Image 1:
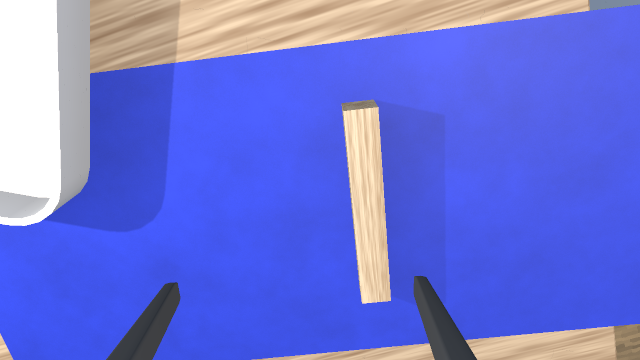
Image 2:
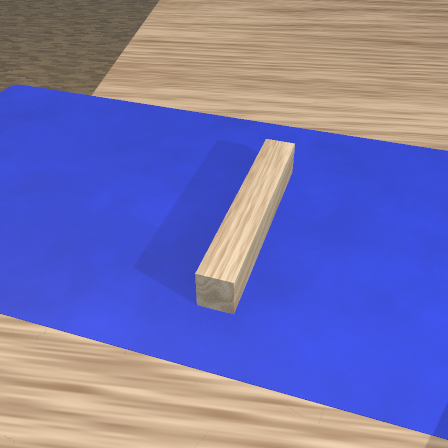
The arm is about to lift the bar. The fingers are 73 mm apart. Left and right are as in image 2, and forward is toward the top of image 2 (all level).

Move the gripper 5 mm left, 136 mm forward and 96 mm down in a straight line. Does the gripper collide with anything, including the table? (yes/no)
no
